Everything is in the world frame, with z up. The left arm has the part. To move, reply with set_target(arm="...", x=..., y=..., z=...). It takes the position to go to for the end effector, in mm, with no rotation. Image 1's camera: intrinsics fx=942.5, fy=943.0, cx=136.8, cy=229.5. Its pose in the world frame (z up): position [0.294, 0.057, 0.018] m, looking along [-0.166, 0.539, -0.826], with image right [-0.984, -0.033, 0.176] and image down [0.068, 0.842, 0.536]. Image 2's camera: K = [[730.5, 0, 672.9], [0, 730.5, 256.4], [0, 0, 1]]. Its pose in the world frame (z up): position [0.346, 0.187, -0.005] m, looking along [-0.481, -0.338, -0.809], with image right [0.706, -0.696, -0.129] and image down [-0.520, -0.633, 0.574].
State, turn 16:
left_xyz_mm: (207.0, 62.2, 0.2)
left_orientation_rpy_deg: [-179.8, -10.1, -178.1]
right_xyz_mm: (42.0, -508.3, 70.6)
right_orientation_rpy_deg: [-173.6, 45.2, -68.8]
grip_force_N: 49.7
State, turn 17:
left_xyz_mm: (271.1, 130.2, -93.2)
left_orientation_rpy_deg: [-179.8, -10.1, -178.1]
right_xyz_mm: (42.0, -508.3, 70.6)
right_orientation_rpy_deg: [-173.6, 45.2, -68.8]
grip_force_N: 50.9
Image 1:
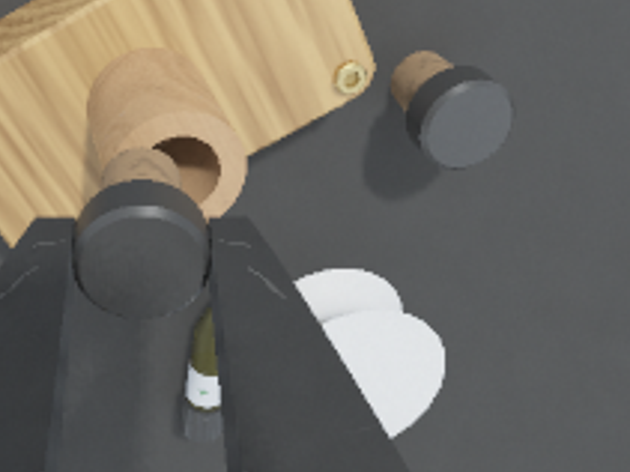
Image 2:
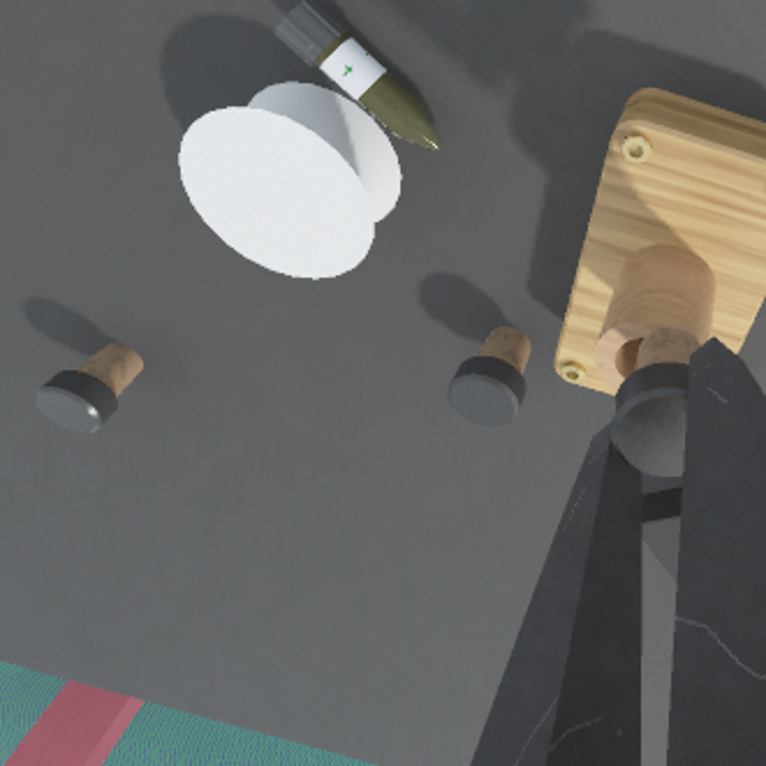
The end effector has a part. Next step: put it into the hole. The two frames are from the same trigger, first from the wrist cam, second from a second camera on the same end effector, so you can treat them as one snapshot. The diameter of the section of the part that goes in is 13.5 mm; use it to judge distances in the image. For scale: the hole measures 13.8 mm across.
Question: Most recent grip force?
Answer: 50.9 N
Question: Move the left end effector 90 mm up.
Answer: set_target(arm="left", x=271.1, y=130.2, z=-3.2)
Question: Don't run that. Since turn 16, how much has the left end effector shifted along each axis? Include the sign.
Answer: (64.1, 68.0, -93.4)
